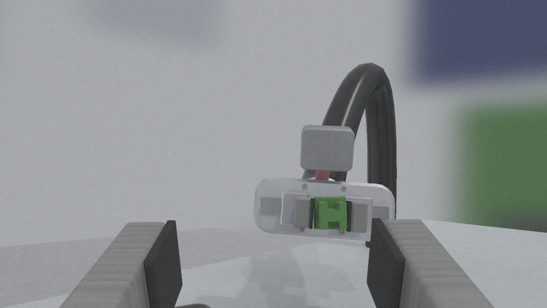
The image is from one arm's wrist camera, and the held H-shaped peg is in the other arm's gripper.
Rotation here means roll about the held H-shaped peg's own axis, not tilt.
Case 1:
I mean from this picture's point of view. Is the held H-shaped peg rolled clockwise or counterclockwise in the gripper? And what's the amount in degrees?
Counterclockwise, 4 degrees

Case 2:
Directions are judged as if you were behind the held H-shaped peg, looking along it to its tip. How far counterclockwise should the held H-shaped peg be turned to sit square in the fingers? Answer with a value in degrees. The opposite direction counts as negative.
4
